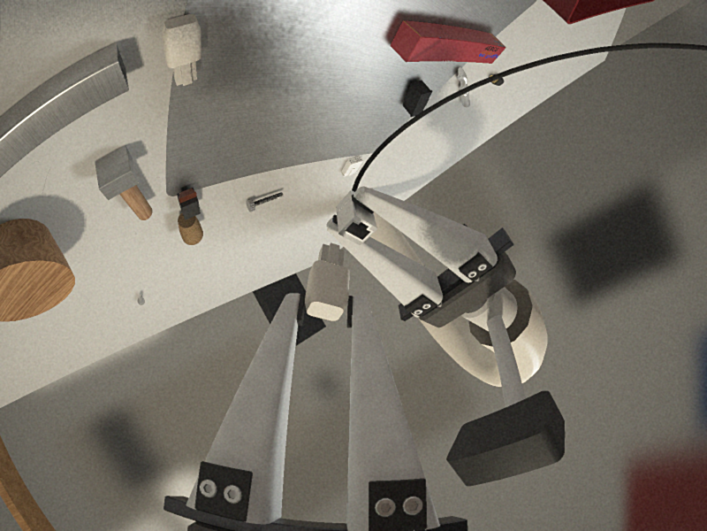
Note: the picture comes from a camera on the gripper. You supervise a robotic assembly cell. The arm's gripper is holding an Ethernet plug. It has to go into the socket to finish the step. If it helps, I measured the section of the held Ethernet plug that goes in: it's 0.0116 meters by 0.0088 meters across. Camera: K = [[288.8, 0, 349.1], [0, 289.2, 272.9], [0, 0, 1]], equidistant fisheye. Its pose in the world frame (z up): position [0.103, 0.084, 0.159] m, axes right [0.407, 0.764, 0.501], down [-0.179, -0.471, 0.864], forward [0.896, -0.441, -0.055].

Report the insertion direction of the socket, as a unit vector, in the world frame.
[0.68, 0.00, -0.73]
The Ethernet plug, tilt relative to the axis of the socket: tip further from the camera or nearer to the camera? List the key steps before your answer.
If it were straight, the Ethernet plug would be seen about 45° from end-on
It's seen about 44° from end-on
Its back end leans 45 - 44 = 1° nearer to the camera, so its tip points further from the camera
Final answer: further
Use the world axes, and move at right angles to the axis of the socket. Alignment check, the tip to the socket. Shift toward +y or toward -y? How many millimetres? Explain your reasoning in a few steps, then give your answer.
Move to the right ≈ 14.7 mm, along [0.43, 0.81, 0.40]
Move further from the camera ≈ -7.6 mm, along [0.60, -0.58, 0.55]
y: 14.7 × 0.81 + -7.6 × -0.58 = 16.3 mm
Final answer: +y, 16.3 mm
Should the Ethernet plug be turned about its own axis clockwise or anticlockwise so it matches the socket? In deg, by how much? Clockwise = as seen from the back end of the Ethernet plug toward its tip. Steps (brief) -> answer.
Across its tip, its midline runs from (321, 247) to (342, 254)
Matched to the socket, that would run from (322, 245) to (340, 256)
So it's rolled about 16° anticlockwise
Final answer: clockwise, 16 degrees
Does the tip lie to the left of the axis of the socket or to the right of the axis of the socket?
left
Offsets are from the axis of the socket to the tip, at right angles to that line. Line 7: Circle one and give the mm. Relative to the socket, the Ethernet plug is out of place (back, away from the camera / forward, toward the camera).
Back, away from the camera, 7.6 mm
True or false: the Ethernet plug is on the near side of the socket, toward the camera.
False
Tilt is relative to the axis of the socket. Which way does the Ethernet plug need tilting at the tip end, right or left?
Left
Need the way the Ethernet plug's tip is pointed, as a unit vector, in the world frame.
[0.75, 0.08, -0.66]
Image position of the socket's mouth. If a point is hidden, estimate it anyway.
(357, 231)
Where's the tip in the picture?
(331, 250)
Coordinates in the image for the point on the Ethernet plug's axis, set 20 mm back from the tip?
(328, 279)
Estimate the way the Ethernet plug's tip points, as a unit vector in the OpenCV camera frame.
[0.04, -0.74, 0.67]
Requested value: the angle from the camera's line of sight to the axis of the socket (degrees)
42 degrees
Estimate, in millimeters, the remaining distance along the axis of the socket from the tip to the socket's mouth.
4.3 mm
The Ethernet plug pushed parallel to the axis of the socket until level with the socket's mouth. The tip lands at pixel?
(331, 245)
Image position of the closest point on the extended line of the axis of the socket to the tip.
(358, 236)
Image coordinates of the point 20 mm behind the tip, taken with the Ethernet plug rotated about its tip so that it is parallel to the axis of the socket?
(333, 280)
